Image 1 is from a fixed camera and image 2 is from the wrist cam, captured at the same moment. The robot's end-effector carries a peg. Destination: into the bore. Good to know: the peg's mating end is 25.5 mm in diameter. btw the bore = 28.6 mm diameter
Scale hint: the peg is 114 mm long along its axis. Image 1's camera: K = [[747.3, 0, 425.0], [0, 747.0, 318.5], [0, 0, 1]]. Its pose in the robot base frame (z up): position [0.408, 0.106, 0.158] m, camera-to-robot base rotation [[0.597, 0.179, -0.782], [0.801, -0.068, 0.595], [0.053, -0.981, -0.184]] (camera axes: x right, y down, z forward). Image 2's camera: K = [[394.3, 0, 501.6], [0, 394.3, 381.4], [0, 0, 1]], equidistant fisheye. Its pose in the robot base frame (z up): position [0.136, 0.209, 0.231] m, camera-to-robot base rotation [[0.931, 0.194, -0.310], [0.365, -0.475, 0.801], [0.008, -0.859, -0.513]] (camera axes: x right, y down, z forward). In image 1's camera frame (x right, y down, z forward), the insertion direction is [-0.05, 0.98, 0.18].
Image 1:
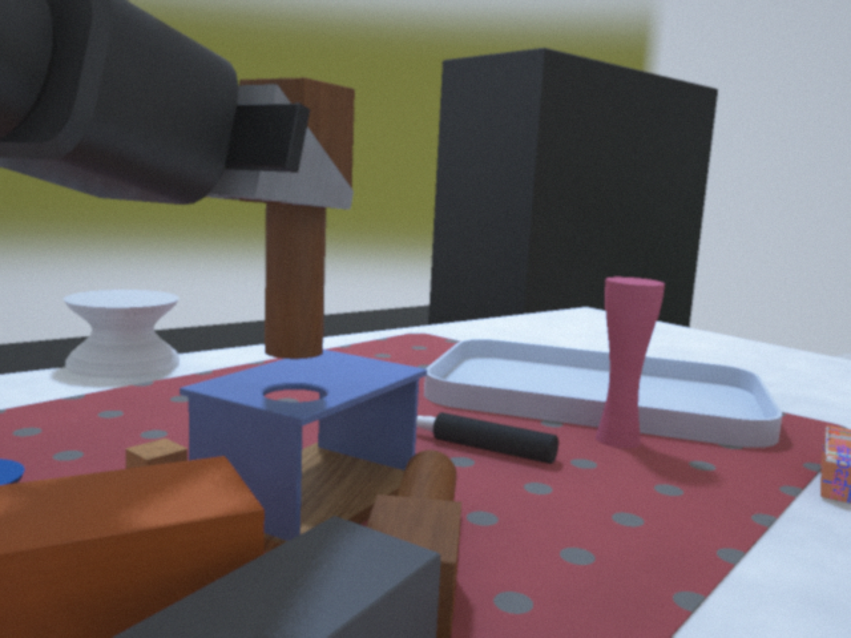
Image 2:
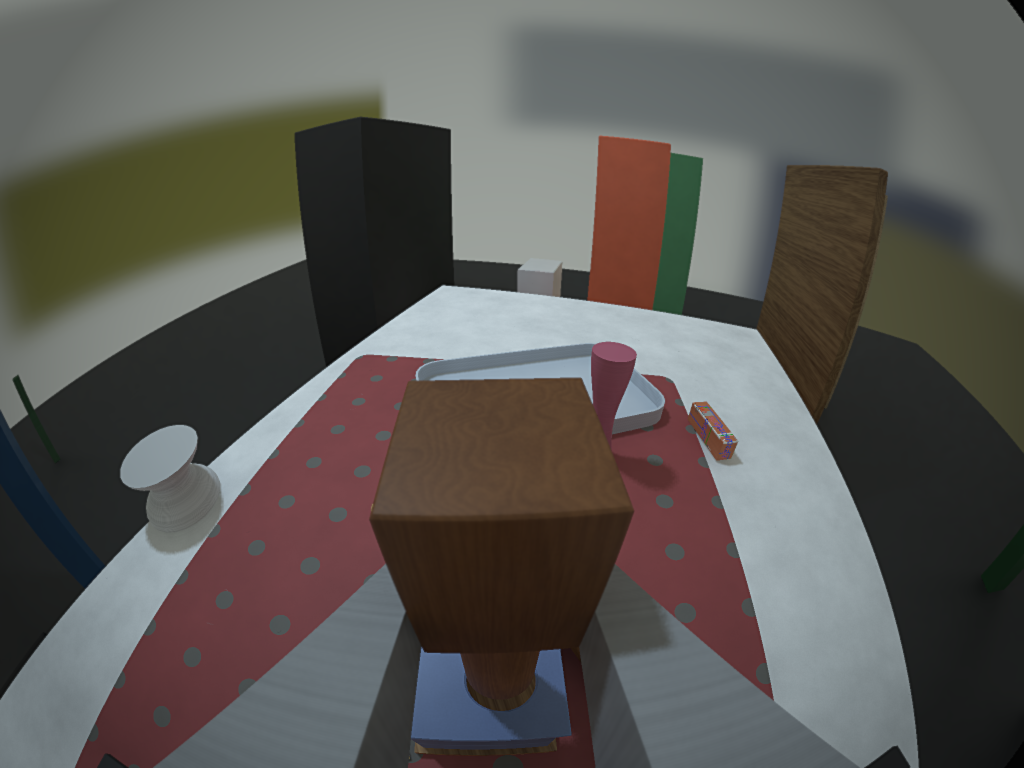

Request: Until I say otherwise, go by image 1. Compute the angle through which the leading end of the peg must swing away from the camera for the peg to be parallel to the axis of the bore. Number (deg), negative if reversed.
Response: 0

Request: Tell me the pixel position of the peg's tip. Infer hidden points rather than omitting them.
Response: (294,352)

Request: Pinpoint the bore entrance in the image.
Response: (295,391)

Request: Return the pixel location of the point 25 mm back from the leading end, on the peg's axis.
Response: (294,296)

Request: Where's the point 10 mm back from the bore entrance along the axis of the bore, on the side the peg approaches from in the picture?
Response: (295,370)

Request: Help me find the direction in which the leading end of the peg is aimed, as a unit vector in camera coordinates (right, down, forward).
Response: [-0.05, 0.98, 0.18]

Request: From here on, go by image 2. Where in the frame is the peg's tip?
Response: (499,668)

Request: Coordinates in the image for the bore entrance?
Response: (501,679)

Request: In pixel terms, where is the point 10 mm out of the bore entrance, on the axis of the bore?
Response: (501,672)

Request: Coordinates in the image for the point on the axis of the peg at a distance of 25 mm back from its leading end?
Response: (499,646)

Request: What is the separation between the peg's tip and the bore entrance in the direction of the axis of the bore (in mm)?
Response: 18.1

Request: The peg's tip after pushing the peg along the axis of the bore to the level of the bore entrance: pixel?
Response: (499,680)

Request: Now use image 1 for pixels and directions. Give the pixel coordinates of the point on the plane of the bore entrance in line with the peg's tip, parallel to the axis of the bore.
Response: (293,391)
